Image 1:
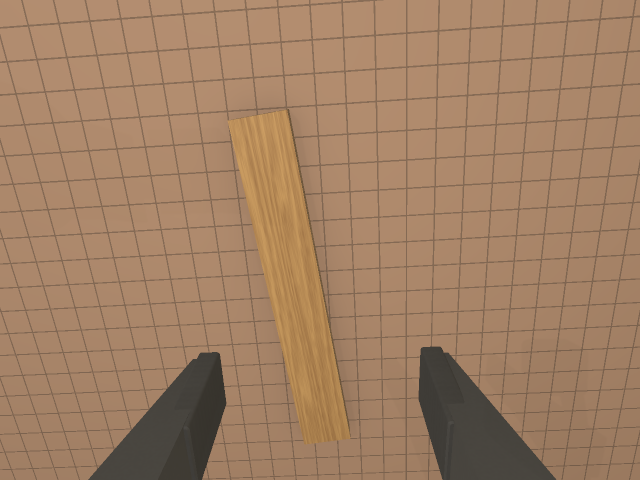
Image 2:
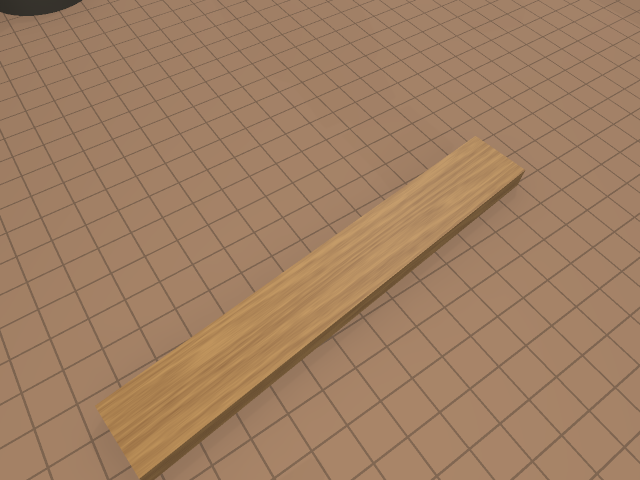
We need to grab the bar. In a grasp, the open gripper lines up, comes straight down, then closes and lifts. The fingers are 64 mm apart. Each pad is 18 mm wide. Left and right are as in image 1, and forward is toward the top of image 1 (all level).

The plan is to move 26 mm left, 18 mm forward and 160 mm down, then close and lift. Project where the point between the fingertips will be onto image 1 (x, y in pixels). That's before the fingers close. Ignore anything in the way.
[285, 203]

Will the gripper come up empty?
No.

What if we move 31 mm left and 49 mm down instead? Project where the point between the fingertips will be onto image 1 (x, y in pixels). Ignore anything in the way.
[252, 305]

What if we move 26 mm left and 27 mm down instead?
[254, 332]

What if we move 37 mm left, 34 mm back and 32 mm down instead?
[234, 396]

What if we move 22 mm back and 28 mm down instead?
[321, 380]

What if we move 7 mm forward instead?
[320, 356]

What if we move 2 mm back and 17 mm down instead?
[321, 351]

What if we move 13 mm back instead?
[320, 407]

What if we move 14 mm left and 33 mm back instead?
[281, 455]
